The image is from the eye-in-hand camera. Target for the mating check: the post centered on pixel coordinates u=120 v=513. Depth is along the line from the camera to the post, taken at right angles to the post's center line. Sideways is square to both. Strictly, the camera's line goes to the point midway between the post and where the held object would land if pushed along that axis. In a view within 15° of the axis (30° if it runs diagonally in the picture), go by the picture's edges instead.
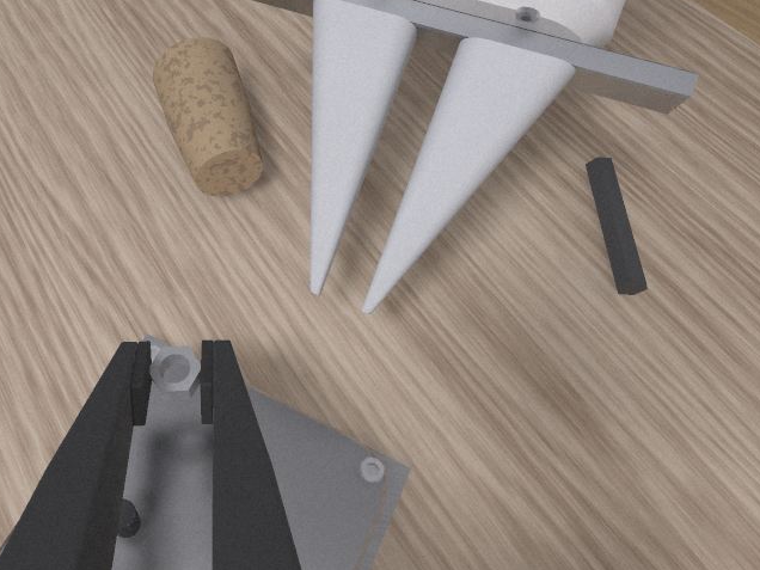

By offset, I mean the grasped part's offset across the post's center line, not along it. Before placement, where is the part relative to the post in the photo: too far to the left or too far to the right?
It's too far to the right.
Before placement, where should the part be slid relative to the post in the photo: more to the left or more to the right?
It should be slid more to the left.
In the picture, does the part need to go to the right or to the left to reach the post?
It needs to go to the left.
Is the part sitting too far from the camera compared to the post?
Yes
